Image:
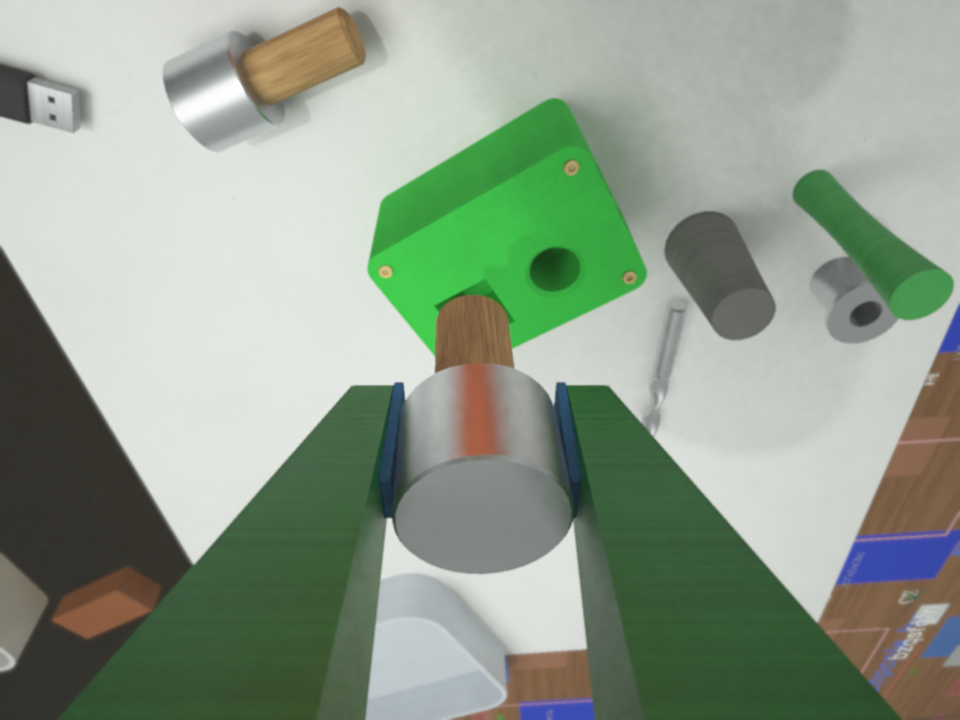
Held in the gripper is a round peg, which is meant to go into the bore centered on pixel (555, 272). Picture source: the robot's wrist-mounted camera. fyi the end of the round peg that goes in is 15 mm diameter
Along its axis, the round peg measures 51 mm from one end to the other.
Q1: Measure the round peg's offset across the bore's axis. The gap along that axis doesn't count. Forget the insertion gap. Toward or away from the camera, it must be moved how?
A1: Away from the camera
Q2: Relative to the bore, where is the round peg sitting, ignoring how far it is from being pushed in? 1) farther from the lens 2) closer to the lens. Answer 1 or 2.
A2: 2
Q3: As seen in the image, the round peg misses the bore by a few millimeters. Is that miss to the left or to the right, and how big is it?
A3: To the left, 21.7 mm
